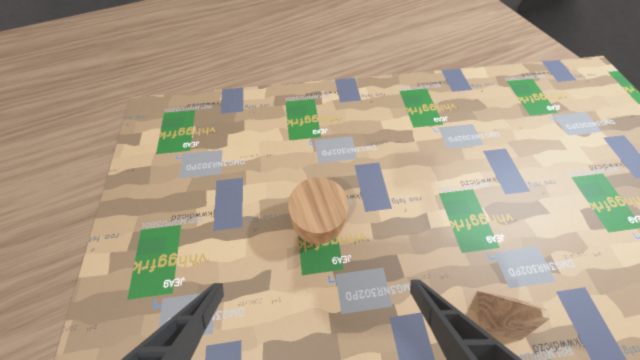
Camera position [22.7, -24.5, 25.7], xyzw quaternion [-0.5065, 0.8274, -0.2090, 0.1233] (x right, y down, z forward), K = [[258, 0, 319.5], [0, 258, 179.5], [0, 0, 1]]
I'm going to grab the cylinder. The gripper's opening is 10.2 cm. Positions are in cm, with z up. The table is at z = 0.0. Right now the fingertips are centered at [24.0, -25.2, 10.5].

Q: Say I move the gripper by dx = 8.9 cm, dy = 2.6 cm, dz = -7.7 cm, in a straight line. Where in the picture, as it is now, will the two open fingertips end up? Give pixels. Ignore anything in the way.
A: [194, 218] and [304, 217]

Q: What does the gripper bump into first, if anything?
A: The cylinder

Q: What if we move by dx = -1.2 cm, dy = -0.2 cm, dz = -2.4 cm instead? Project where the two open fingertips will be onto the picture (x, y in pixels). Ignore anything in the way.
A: [245, 311] and [412, 307]

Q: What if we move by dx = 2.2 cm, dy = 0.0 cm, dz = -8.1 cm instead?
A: [246, 273] and [364, 271]
